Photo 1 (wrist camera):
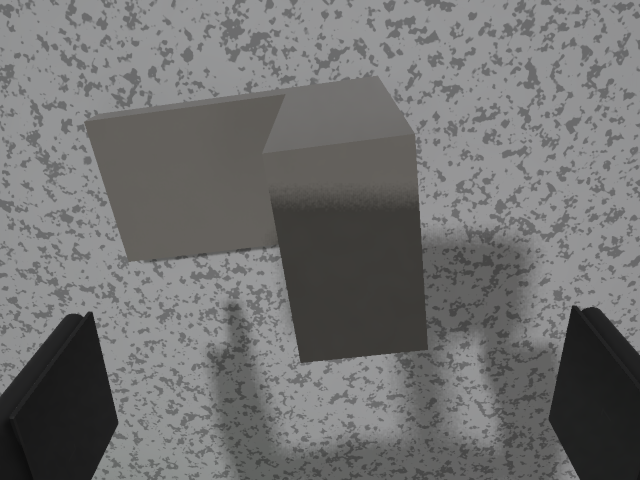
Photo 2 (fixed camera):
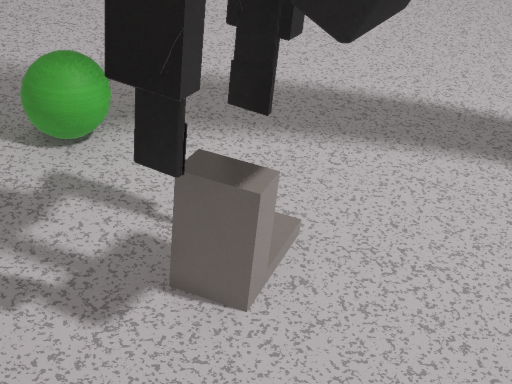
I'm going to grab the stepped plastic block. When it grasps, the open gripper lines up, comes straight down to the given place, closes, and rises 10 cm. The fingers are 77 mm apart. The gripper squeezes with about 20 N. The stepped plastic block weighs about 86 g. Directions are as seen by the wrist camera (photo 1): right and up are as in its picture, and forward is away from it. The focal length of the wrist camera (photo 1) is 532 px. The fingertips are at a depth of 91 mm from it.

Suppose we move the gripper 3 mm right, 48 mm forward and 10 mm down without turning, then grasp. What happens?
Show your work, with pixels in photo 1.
Open fingertips: (193, 365) and (489, 362)
Their height above the table: 40 mm
Way in: clear.
Between the pads: nothing. They close 10 mm to the side of it.
Answer: The fingers miss it, and close on air.

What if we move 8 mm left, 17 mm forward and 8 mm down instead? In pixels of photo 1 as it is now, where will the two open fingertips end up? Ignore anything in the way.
(101, 390) and (481, 386)

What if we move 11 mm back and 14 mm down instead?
(75, 479) and (592, 476)

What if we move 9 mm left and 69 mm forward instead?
(168, 314) and (425, 310)

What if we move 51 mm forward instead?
(183, 323) and (472, 319)

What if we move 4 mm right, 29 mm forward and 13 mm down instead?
(174, 395) and (517, 392)
